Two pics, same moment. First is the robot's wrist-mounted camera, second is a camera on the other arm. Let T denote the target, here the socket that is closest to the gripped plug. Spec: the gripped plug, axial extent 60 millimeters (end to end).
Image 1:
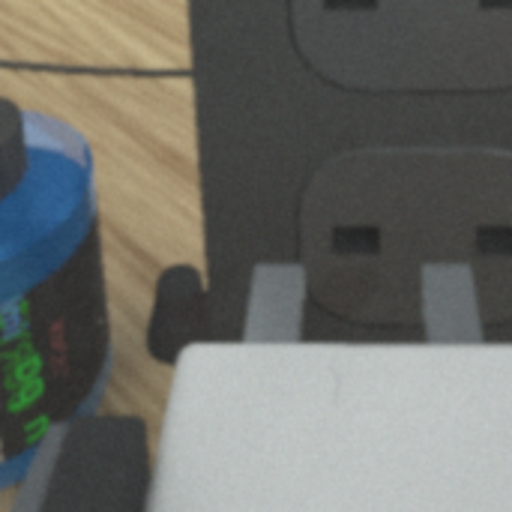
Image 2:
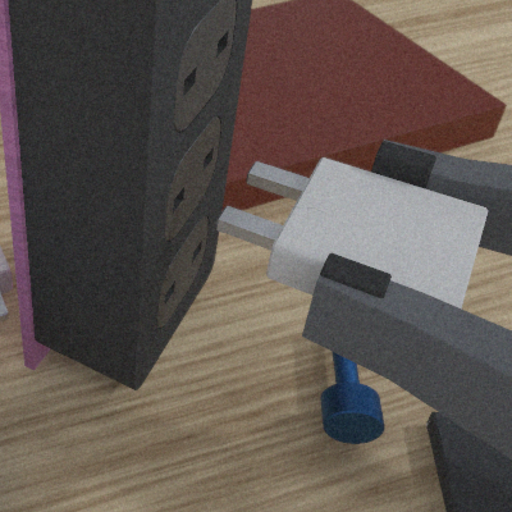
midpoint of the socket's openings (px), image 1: (427,240)
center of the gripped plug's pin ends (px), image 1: (362,275)
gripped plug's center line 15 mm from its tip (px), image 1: (363,374)
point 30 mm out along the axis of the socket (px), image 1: (446,423)
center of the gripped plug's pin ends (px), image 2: (235,193)
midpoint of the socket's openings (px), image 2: (193,178)
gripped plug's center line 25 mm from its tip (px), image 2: (325,225)
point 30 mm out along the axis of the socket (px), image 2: (290,212)
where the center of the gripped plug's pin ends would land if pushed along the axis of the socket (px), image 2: (182,175)
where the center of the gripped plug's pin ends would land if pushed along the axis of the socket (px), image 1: (362,192)
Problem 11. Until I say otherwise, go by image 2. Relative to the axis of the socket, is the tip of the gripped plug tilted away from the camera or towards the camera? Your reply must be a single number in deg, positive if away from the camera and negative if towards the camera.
0
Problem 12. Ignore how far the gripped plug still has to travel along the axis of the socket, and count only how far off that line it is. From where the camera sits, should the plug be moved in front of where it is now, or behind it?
behind
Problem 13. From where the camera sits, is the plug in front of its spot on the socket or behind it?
in front
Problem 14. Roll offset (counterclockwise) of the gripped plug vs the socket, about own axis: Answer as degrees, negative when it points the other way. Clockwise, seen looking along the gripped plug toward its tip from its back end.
0
